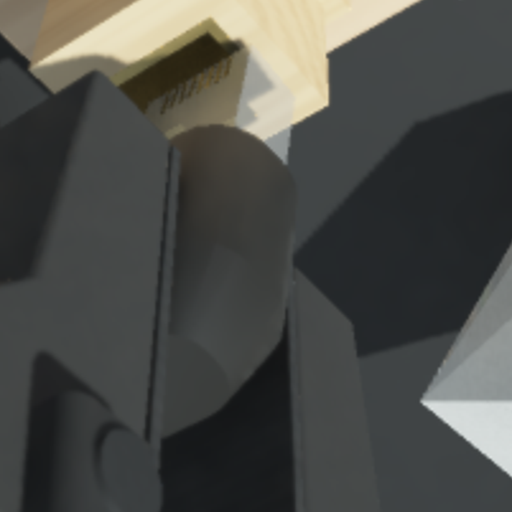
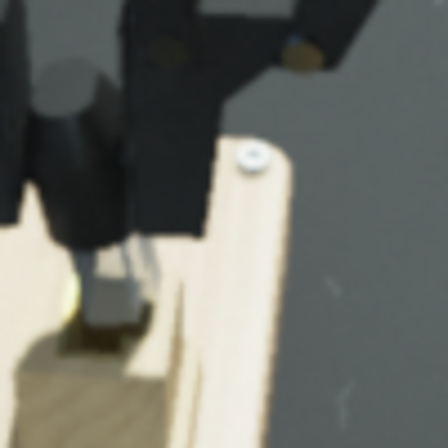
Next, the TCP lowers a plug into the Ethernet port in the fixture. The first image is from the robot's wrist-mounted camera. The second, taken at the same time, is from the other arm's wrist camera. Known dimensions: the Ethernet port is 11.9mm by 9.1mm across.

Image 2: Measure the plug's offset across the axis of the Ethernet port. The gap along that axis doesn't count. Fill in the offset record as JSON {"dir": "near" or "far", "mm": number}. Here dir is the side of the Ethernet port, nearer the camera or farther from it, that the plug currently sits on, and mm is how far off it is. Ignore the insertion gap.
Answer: {"dir": "far", "mm": 2.7}
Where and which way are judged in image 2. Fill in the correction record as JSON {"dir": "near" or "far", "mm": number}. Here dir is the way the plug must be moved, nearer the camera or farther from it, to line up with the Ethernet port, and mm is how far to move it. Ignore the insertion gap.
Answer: {"dir": "near", "mm": 2.7}
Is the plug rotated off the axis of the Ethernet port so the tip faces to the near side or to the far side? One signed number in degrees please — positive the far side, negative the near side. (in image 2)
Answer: -1
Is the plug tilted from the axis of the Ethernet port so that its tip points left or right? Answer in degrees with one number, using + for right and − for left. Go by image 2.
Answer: +8
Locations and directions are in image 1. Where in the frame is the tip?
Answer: (222, 98)
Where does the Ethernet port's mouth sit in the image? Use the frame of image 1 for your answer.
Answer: (179, 86)
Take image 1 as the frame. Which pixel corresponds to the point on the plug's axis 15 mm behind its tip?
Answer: (198, 198)
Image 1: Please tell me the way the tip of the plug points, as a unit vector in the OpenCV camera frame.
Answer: [0.10, -0.42, 0.90]
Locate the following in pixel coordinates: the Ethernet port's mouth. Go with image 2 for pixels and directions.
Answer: (98, 317)
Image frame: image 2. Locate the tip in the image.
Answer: (119, 291)
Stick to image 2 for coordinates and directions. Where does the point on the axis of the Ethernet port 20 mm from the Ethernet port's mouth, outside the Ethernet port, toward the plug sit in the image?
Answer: (90, 206)
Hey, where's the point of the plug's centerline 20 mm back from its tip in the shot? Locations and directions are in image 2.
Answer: (89, 180)
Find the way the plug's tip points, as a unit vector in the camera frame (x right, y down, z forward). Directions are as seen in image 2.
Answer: [0.14, 0.70, 0.70]
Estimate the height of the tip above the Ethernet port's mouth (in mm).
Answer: 1.7
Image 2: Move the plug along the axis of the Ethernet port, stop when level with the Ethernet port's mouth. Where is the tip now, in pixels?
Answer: (119, 300)
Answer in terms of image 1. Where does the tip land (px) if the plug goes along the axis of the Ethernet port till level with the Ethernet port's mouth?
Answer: (222, 87)
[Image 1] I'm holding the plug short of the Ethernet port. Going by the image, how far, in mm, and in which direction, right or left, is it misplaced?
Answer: 3.9 mm, right
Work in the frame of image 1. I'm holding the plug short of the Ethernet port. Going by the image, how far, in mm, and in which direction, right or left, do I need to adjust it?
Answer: 3.9 mm, left
